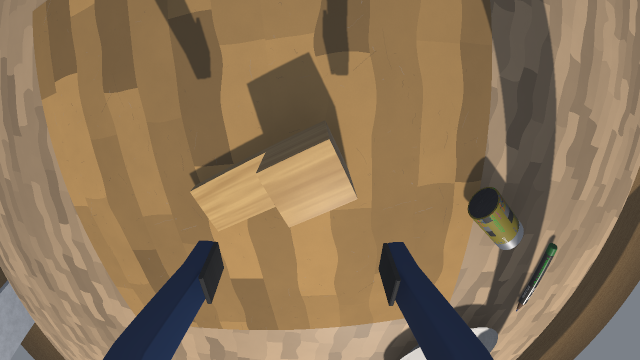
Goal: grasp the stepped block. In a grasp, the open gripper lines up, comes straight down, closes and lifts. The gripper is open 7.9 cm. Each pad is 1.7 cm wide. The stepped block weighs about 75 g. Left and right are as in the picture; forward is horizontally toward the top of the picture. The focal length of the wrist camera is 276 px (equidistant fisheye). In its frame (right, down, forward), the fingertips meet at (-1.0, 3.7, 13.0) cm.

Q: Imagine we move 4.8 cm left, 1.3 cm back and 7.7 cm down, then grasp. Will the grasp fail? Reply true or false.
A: true
